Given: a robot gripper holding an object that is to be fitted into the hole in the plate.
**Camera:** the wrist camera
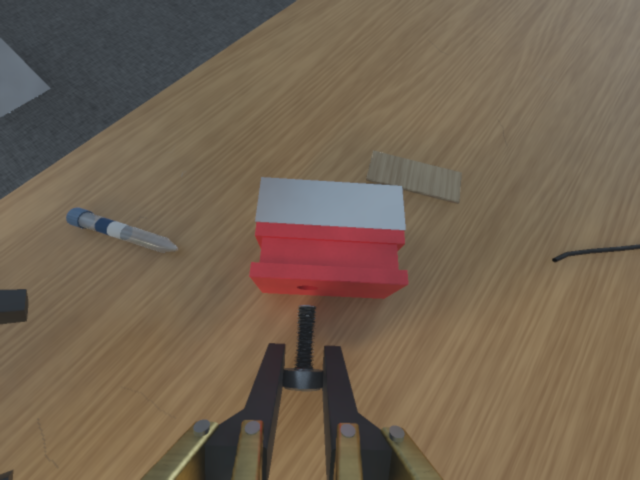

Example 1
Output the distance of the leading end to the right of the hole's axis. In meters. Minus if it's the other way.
0.000
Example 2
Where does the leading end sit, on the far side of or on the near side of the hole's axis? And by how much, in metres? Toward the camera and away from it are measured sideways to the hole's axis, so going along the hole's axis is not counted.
Can't tell exactly from this view: probably between 0.001 m to the near side and 0.010 m to the far side. I'd look again from closer, or from another side.
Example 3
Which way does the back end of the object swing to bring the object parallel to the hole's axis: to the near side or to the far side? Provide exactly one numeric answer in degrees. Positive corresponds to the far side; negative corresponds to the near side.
0
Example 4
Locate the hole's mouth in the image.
x=307, y=287
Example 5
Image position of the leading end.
x=307, y=306
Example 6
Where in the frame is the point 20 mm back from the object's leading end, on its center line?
x=304, y=348
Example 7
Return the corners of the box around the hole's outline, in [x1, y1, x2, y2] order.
[296, 285, 318, 290]
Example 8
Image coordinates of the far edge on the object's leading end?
x=307, y=307
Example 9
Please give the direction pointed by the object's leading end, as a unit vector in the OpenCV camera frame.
[0.04, -0.93, 0.36]
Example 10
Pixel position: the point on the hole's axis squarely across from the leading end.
x=306, y=306
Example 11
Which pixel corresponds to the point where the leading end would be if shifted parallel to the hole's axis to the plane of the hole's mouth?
x=308, y=288
